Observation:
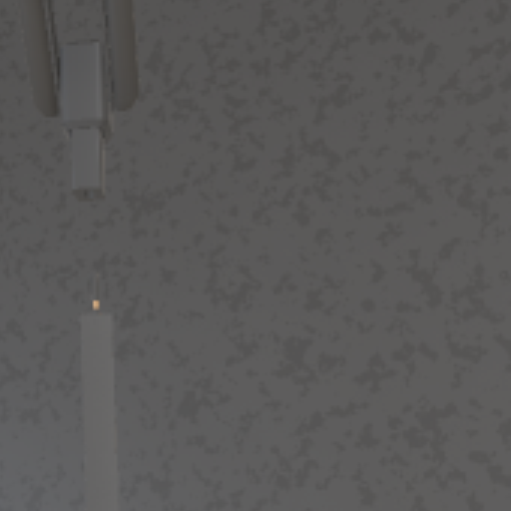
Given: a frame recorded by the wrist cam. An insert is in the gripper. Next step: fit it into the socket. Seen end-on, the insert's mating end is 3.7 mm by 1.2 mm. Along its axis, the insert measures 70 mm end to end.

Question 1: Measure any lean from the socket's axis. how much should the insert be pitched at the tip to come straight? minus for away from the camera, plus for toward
+11.8°

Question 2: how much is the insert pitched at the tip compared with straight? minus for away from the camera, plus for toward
-11.8°

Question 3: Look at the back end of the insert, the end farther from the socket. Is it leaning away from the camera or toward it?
Toward it

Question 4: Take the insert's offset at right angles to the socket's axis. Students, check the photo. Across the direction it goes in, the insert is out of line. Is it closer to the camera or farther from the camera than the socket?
Farther

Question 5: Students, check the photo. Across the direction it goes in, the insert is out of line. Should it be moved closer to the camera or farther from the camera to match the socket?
Closer

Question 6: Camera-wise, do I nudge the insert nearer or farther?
nearer
